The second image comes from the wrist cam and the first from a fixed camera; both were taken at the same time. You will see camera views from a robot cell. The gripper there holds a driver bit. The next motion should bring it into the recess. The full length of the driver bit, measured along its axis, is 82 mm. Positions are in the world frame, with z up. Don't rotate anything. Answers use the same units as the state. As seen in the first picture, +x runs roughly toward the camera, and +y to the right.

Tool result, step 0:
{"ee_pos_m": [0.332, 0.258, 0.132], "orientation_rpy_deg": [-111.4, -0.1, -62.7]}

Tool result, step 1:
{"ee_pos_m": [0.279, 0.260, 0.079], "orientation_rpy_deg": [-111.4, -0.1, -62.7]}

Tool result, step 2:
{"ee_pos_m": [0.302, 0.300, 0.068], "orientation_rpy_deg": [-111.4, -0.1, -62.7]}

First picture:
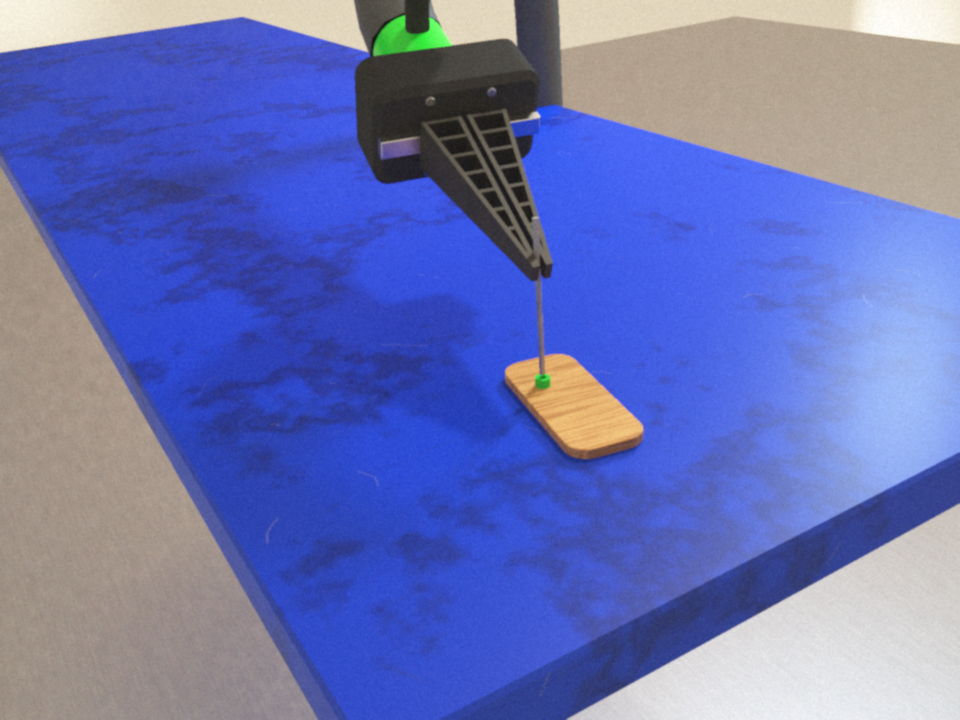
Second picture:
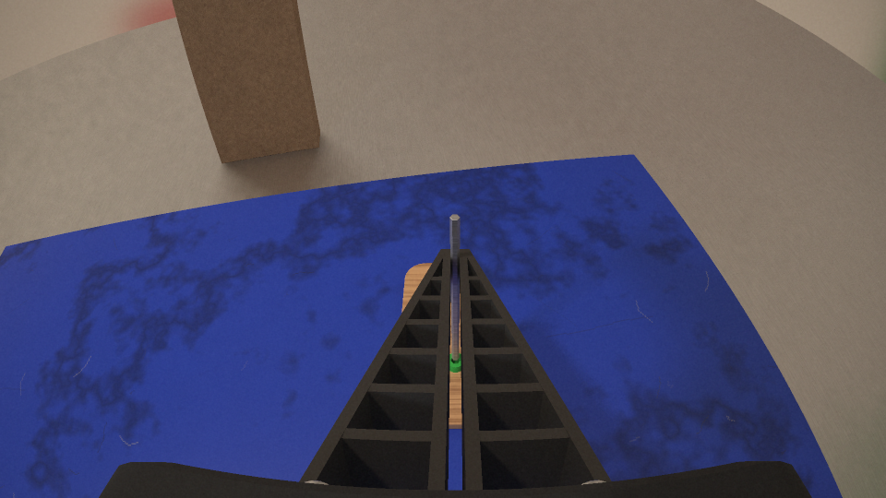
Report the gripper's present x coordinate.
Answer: 0.302 m
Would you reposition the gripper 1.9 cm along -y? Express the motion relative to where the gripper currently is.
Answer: [0.000, -0.019, 0.000]
